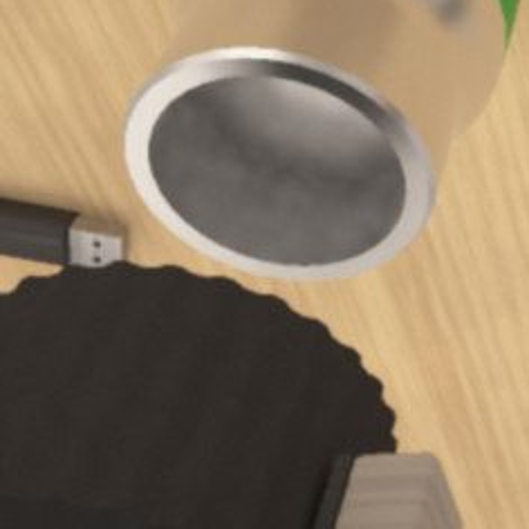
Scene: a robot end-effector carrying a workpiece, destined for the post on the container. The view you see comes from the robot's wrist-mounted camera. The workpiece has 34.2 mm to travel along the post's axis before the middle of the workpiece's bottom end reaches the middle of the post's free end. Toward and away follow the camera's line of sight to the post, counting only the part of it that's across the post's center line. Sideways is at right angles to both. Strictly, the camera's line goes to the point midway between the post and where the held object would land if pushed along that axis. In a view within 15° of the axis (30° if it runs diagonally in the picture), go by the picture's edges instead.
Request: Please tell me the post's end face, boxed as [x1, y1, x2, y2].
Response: [125, 57, 427, 280]
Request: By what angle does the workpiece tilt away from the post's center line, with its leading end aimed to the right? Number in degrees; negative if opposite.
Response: 0.0
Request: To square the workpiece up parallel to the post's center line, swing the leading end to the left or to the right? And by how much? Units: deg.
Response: 0.0°
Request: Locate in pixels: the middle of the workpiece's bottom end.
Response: (181, 413)
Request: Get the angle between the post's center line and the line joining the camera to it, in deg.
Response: 46.4°
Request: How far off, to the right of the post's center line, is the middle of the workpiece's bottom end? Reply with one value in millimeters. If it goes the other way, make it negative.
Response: 0.9
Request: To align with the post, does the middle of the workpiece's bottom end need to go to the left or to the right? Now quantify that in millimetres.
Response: Left, 0.9 mm
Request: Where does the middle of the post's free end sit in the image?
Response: (278, 176)
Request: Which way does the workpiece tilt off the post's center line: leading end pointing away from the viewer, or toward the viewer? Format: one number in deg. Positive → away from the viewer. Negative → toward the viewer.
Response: 0.0
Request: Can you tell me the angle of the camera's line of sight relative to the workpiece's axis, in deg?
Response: 56.3°
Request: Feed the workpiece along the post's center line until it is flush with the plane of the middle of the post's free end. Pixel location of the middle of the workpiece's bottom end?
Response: (281, 187)
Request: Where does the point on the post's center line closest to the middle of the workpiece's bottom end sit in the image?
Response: (176, 401)
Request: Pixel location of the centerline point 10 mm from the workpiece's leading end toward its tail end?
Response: (143, 498)
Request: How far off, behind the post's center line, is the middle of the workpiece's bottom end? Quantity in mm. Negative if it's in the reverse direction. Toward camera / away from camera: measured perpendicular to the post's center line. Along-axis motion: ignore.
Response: 1.7
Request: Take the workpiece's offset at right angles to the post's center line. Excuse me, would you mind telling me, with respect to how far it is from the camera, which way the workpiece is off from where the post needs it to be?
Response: Too far from the camera
